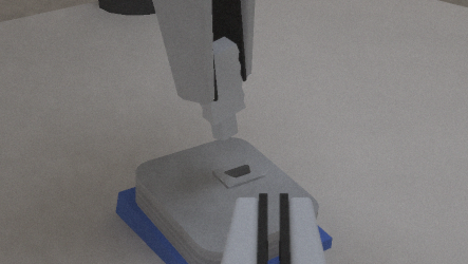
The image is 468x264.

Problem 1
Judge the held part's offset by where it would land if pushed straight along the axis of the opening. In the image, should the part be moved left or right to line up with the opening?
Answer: Right

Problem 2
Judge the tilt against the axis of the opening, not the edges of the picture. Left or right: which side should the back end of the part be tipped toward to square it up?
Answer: Right

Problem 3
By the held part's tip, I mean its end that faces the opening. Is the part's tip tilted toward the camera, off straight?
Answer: No.

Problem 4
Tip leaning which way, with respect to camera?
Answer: Away from the camera.

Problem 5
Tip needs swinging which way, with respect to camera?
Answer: Toward the camera.

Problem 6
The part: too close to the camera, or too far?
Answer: Too close

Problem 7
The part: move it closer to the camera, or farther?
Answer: Farther

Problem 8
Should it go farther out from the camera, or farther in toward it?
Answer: Farther out from the camera, 4.8 mm.
